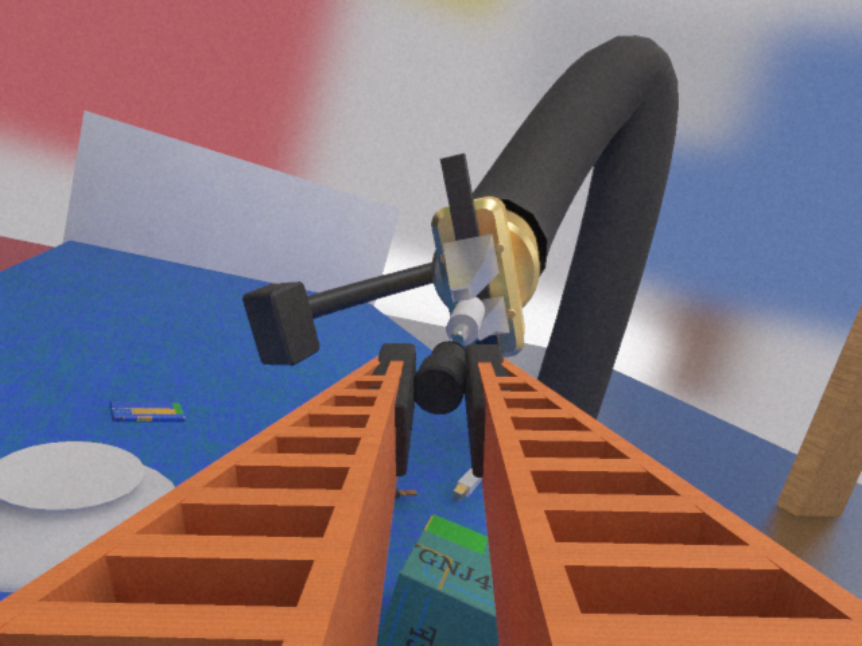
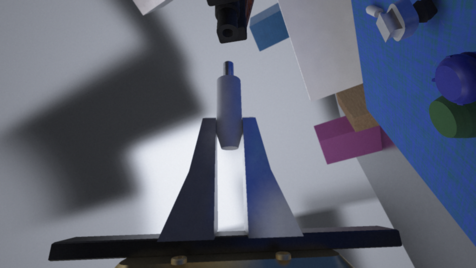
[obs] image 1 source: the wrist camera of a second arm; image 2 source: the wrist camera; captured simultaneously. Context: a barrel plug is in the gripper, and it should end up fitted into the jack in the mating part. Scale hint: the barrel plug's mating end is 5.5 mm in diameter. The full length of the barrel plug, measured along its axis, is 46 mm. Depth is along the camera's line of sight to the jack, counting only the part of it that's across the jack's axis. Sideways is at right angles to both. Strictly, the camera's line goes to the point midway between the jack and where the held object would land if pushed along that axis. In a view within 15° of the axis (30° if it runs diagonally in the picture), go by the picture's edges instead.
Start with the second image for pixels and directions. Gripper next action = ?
It's lined up and straight, so push it straight in.
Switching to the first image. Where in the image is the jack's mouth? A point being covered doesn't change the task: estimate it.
(449, 359)
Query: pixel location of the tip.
(458, 339)
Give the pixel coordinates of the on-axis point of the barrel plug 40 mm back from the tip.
(470, 309)
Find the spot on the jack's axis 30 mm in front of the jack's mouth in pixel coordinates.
(461, 330)
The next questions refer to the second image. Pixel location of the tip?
(228, 63)
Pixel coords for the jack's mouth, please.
(227, 33)
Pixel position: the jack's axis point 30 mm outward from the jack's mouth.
(228, 80)
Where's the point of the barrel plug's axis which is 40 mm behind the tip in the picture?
(229, 136)
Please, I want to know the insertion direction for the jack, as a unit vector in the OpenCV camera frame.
[-0.03, -0.95, 0.30]
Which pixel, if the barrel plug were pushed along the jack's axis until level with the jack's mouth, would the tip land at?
(227, 33)
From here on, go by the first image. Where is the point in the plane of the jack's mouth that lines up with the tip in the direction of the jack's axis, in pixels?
(449, 359)
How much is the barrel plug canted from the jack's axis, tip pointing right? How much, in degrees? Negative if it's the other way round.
-0.2
